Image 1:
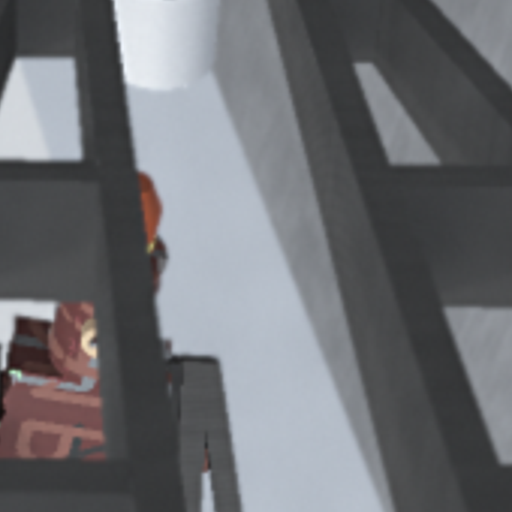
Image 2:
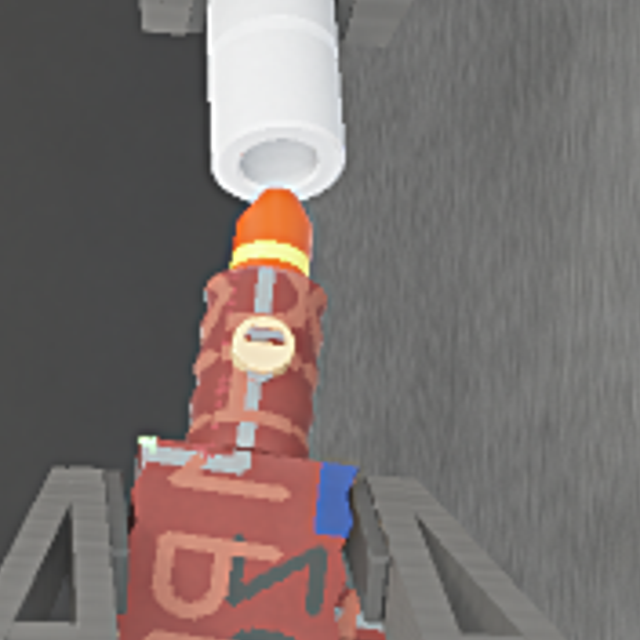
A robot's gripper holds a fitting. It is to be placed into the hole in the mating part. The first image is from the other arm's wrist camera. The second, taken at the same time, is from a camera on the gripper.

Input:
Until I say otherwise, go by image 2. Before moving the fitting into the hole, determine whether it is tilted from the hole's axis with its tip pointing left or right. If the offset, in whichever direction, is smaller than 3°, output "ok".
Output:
Right

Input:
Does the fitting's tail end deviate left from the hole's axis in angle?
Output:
Yes
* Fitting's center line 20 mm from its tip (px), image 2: (251, 416)

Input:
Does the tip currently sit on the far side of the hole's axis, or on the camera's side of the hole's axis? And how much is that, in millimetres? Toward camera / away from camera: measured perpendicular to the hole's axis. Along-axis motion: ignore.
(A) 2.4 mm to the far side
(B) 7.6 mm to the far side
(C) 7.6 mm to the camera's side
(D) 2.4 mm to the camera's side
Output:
C

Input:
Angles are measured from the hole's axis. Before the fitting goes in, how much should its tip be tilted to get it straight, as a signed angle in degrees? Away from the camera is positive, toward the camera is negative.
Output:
+5°

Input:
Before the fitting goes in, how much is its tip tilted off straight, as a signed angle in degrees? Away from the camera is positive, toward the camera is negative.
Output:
-5°
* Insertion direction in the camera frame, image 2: [0.03, -0.86, 0.51]
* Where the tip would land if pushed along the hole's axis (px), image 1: (143, 101)
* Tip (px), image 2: (279, 197)
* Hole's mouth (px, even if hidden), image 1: (155, 57)
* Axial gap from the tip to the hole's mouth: 9.3 mm
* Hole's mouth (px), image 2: (278, 166)
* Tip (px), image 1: (137, 181)
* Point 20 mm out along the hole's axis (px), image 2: (289, 360)
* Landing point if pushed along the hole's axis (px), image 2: (274, 108)
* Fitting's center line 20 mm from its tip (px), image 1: (100, 322)
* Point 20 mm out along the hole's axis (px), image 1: (144, 222)
